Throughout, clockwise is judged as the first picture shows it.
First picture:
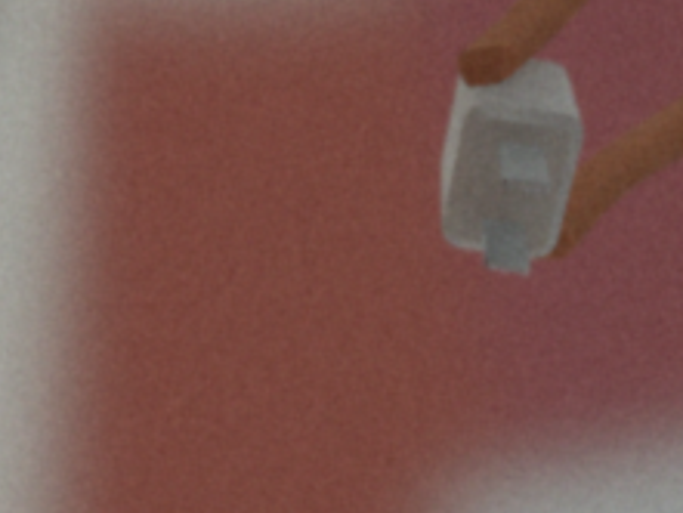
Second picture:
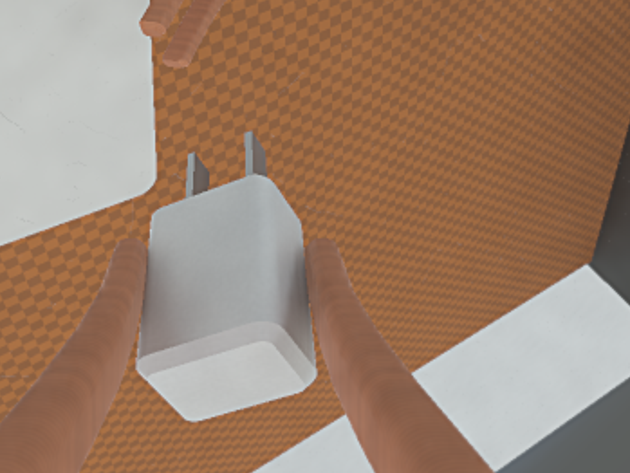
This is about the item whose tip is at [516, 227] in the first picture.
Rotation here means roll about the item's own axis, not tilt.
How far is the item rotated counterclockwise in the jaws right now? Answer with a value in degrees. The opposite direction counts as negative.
-27
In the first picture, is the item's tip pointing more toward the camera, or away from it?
Toward
